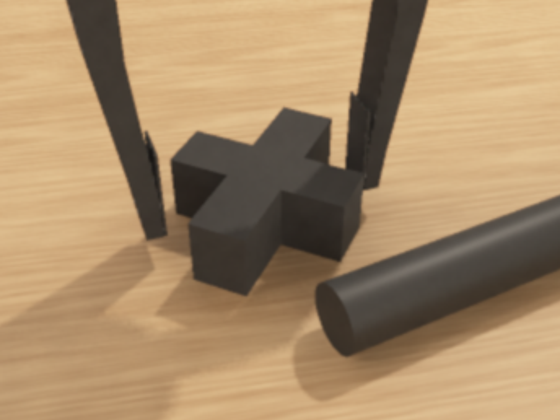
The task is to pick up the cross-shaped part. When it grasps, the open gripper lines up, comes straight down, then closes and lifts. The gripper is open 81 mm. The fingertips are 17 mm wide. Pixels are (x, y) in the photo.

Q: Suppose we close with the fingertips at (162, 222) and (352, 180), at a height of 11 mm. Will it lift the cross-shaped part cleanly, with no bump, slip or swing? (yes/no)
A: yes
